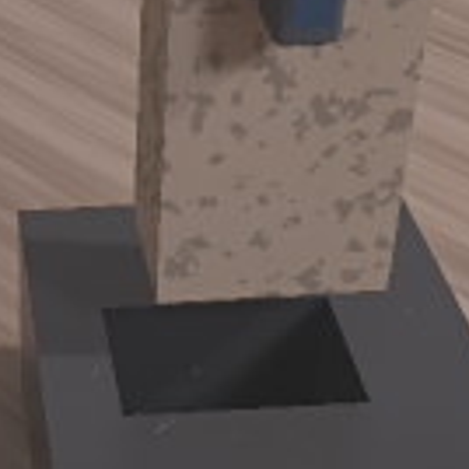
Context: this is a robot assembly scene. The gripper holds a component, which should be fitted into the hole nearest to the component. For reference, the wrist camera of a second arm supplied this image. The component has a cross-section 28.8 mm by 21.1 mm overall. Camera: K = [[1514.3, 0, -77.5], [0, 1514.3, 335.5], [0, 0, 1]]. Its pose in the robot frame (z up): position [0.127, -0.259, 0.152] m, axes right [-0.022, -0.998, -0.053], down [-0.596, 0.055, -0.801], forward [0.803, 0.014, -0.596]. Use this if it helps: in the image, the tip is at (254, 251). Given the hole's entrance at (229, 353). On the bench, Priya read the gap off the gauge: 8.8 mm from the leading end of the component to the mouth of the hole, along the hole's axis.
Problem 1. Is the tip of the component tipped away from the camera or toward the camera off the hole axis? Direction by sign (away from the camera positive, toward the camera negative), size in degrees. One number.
0

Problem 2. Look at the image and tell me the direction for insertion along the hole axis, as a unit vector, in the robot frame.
[0.00, 0.00, -1.00]

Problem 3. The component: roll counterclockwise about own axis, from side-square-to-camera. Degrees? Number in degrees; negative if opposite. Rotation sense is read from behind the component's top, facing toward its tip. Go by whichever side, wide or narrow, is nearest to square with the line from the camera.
14

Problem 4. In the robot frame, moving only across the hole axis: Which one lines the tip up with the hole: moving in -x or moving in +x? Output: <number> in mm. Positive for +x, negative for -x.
-10

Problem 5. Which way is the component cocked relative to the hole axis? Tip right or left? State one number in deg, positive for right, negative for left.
0

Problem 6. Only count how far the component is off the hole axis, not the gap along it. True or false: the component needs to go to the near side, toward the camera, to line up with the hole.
True

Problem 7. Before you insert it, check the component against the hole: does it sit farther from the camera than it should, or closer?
Farther

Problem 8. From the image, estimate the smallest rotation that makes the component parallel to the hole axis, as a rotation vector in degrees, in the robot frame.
[0, 0, 0]
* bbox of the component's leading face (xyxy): [133, 201, 386, 304]
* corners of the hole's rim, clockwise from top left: (100, 308), (327, 295), (371, 402), (122, 416)
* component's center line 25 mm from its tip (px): (270, 79)
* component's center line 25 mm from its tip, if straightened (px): (270, 78)
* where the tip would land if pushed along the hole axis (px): (249, 306)
